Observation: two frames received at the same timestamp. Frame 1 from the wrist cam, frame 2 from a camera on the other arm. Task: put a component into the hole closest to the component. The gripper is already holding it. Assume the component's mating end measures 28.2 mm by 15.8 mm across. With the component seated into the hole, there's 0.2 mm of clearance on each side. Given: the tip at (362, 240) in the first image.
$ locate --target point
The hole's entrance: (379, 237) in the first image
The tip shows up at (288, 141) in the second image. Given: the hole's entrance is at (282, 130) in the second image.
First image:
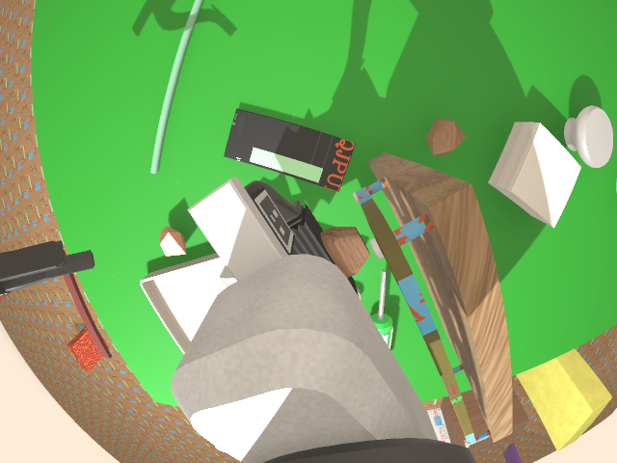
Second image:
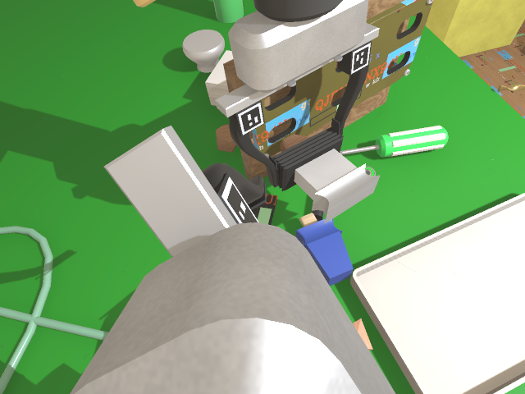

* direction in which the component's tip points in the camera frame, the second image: [-0.57, -0.64, 0.52]
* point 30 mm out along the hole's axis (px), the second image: (305, 152)
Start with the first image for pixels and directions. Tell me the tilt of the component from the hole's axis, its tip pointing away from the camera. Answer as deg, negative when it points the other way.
1
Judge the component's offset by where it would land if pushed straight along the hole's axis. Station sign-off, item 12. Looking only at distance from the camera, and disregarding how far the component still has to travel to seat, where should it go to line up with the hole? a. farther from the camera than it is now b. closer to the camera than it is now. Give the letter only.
b
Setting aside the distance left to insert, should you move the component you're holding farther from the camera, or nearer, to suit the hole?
Nearer
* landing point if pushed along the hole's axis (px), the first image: (377, 233)
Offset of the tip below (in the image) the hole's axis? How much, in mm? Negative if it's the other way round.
-2
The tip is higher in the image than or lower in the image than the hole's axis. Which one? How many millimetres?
2 mm higher
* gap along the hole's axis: 8 mm
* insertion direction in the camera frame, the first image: [0.85, -0.46, -0.24]
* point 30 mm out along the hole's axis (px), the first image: (326, 264)
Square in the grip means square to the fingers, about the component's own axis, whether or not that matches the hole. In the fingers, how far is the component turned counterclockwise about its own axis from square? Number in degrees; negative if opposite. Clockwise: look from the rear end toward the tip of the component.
-6
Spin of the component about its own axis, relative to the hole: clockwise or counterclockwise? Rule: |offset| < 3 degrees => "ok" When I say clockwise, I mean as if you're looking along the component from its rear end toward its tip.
clockwise
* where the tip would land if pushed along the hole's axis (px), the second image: (282, 135)
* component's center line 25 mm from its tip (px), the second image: (308, 159)
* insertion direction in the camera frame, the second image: [-0.57, -0.65, 0.50]
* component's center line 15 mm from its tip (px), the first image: (337, 254)
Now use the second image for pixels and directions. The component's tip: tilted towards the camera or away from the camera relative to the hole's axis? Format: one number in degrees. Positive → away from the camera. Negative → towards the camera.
1
